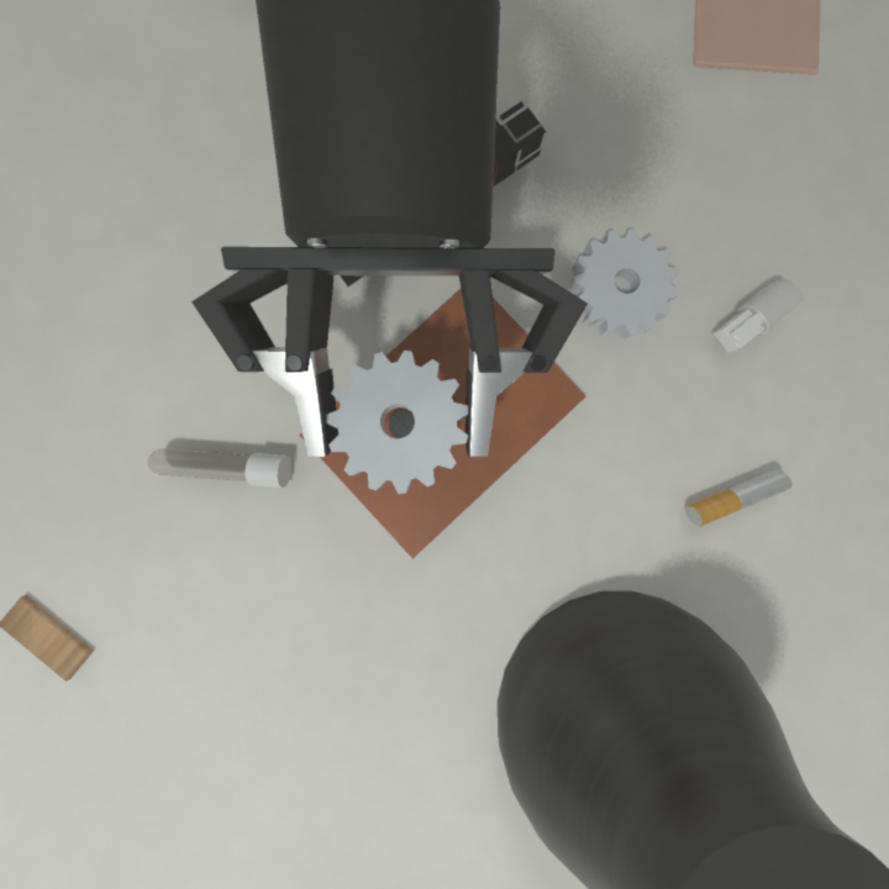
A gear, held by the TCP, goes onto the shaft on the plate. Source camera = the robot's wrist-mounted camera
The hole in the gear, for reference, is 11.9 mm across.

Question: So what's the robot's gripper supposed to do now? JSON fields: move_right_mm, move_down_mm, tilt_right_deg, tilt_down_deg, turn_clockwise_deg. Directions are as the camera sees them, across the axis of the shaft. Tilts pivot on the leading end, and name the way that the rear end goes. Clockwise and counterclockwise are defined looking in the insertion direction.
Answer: {"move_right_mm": 0.0, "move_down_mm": -0.2, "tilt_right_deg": 0, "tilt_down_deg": 0, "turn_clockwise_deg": 0}
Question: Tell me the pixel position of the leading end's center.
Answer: (400, 423)
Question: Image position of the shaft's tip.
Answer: (403, 425)
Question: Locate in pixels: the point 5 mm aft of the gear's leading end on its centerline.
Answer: (398, 422)
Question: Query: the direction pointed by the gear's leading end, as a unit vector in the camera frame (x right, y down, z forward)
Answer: [-0.01, 0.03, 1.00]
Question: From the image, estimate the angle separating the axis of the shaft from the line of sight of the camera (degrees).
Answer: 8°
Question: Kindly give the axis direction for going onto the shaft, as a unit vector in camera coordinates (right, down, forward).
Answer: [-0.01, 0.03, 1.00]
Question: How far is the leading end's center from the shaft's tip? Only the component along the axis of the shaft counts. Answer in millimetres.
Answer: Can't tell exactly when looking along the axis: about 2 to 17 mm. A look from the side would settle it.
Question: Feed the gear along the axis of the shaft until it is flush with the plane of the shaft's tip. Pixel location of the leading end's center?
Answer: (403, 426)
